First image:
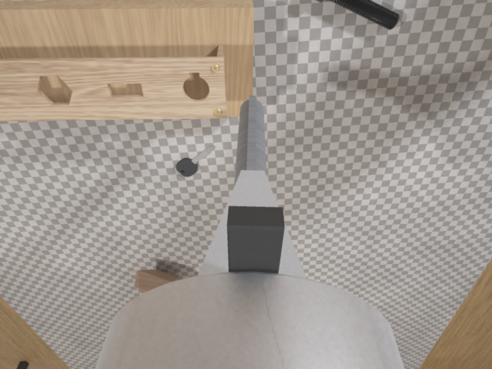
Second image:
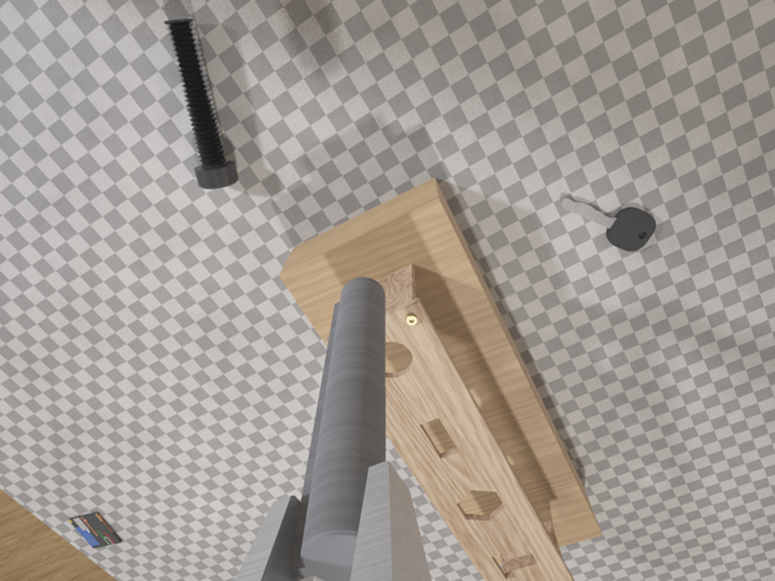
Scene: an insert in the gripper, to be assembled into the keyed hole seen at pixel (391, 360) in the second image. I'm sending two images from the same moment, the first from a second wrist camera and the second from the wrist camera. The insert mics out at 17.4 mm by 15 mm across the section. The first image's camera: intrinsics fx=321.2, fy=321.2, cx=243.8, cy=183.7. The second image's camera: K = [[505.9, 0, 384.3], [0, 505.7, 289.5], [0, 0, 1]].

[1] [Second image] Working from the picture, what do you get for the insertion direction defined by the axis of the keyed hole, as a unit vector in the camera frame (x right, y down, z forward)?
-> [0.04, -0.45, 0.89]
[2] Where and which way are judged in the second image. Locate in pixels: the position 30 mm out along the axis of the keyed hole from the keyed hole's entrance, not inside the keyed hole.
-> (388, 411)
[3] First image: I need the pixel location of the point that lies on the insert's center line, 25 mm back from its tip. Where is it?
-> (251, 130)
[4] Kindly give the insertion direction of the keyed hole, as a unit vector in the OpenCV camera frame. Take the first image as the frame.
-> [-0.02, -0.63, 0.78]
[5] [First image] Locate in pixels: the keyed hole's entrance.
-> (196, 89)
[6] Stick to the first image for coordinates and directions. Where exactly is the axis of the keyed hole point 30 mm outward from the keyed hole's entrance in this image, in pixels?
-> (190, 110)
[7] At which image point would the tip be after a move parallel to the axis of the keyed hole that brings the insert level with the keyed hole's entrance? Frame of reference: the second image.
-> (366, 278)
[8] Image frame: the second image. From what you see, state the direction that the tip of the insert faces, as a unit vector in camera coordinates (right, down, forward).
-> [0.00, -0.48, 0.88]
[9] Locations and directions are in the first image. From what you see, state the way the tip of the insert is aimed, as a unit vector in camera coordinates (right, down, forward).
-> [0.03, -0.64, 0.77]
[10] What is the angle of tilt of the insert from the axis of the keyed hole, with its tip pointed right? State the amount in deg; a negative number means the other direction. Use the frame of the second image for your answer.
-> -3
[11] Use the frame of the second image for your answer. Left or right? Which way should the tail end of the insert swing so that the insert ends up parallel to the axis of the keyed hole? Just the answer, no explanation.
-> Left
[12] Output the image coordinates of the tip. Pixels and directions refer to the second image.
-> (363, 296)
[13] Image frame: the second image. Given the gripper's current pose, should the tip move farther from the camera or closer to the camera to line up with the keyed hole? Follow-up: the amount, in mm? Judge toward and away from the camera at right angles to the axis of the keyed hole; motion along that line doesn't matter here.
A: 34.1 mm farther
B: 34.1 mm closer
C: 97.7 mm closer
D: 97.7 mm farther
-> A
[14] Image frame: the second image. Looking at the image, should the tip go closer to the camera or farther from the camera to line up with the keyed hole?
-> Farther
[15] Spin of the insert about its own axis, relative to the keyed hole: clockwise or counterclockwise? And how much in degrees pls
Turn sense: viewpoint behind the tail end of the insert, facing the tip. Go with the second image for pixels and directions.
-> 1 degree clockwise
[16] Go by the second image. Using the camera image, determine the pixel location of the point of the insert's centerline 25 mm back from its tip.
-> (360, 338)
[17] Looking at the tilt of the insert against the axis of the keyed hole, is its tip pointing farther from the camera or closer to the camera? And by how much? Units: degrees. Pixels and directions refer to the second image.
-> 2 degrees closer
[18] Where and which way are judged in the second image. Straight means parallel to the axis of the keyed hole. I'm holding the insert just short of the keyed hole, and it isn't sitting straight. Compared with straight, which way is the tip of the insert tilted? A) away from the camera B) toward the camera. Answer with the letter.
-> B
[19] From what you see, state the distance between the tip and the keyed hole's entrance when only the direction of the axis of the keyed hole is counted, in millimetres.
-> 13.4
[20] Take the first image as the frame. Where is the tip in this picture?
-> (251, 110)
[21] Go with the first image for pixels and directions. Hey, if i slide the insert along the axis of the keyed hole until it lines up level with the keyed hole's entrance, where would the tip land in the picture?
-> (251, 100)
